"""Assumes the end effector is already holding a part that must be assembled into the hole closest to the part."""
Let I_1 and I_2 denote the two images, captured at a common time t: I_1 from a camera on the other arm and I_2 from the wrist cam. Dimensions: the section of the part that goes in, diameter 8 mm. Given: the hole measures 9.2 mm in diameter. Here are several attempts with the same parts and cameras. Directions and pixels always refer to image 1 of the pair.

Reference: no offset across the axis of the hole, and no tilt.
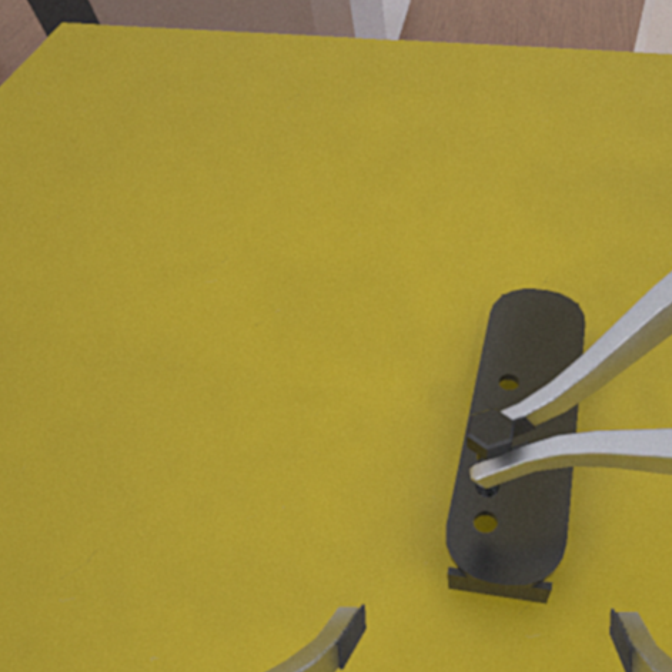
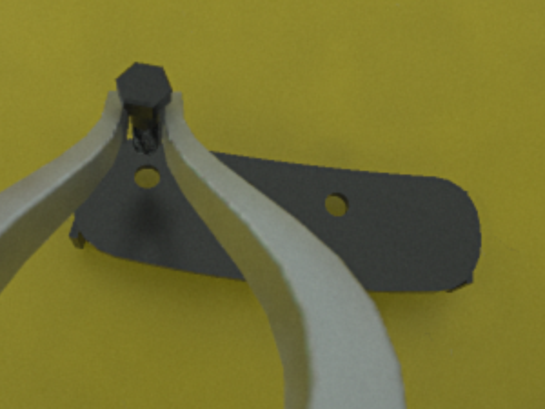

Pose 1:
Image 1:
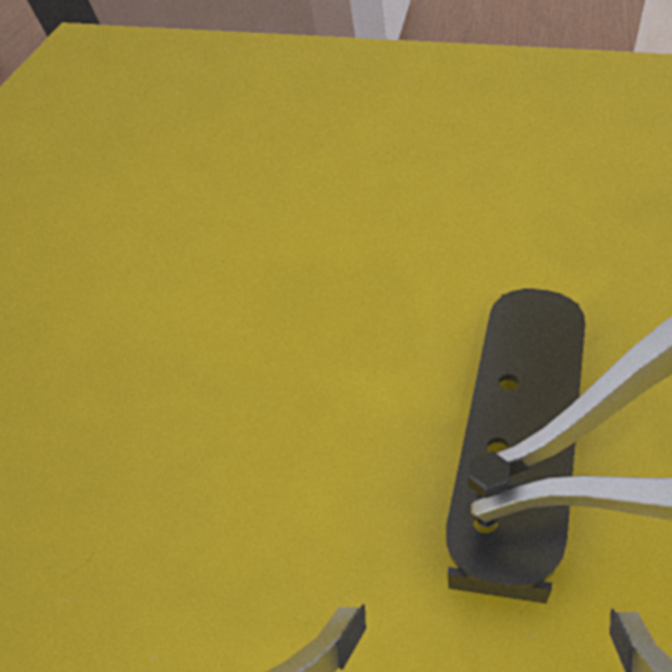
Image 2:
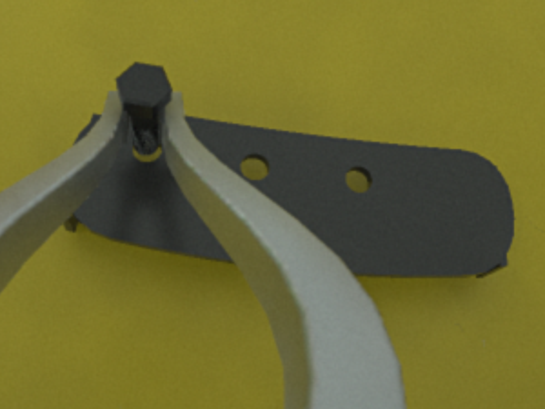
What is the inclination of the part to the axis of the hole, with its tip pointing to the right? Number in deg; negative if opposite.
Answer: 0

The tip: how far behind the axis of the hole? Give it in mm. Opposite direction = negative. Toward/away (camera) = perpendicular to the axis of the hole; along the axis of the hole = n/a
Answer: 0

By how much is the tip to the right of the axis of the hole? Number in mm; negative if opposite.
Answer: 0

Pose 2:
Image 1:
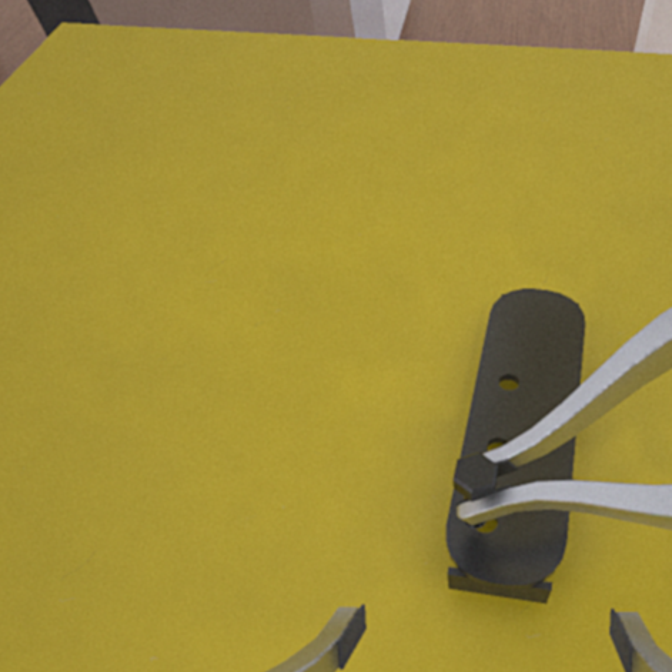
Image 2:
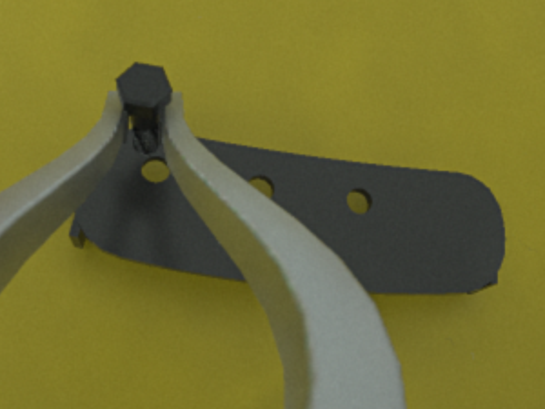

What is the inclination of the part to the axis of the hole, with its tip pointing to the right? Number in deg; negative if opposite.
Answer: 0

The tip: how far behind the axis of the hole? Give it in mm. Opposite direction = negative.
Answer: -4

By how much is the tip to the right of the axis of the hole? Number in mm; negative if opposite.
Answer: -4
